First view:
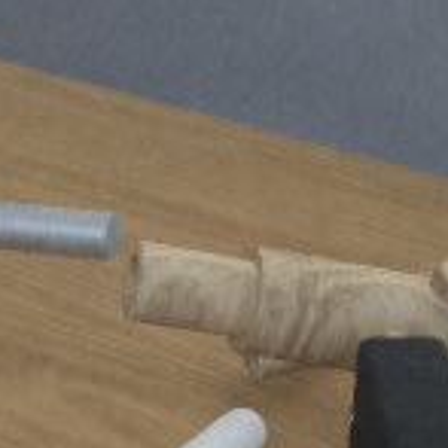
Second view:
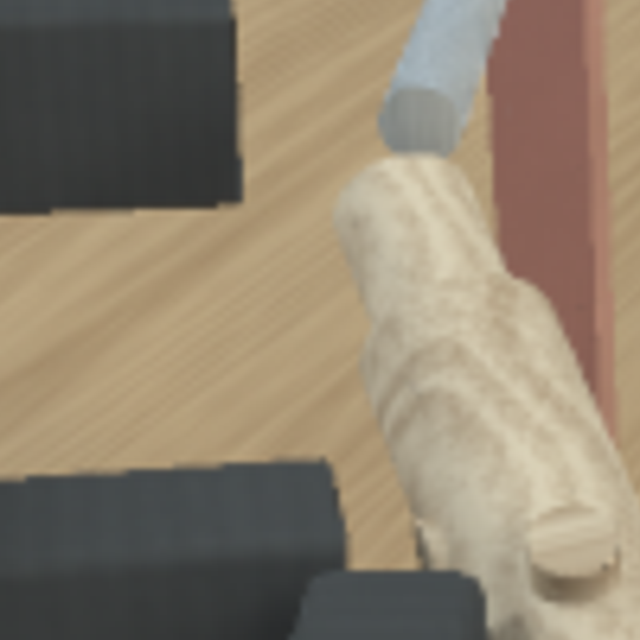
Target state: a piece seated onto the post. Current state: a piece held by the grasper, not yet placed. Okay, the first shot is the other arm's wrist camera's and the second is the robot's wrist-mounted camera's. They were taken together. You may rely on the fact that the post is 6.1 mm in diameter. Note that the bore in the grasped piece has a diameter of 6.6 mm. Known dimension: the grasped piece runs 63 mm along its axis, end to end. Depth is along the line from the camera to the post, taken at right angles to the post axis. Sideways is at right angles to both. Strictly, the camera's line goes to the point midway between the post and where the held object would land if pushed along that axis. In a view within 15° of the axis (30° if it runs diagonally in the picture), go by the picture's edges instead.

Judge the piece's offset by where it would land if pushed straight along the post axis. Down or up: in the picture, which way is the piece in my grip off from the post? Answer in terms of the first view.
down

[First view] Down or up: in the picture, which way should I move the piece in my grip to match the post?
up

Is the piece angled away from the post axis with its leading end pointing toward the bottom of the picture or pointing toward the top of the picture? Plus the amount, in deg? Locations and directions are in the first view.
Up, 4 degrees

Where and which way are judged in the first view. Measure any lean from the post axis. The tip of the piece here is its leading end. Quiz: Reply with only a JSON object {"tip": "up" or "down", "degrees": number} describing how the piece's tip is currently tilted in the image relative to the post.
{"tip": "up", "degrees": 4}

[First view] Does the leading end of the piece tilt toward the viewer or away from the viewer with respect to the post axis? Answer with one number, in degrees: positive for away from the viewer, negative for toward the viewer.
-29

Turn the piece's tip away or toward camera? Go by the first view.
away

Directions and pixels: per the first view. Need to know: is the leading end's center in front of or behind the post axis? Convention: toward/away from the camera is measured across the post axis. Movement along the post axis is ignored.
Behind

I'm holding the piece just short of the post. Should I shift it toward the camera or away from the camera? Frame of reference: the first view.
I should shift it toward the camera.

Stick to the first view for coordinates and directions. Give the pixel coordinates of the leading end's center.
[131, 280]

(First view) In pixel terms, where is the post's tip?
[112, 237]

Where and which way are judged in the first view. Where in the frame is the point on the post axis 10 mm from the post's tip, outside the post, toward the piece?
[189, 244]

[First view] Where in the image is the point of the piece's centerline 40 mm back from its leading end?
[416, 328]

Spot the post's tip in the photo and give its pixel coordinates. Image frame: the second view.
[420, 125]

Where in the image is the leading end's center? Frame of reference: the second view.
[401, 205]

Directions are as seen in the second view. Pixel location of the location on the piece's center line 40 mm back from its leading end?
[567, 614]

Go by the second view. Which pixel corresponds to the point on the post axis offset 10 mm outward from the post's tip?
[400, 180]

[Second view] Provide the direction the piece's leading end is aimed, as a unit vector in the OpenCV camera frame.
[-0.36, -0.74, 0.56]

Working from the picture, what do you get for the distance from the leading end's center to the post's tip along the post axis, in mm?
2.5 mm

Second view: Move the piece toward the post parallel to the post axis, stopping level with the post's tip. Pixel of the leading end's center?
[406, 191]

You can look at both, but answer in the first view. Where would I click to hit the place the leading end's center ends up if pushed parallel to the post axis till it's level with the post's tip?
[112, 278]

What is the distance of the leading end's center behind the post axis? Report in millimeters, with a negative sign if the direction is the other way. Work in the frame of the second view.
5.4
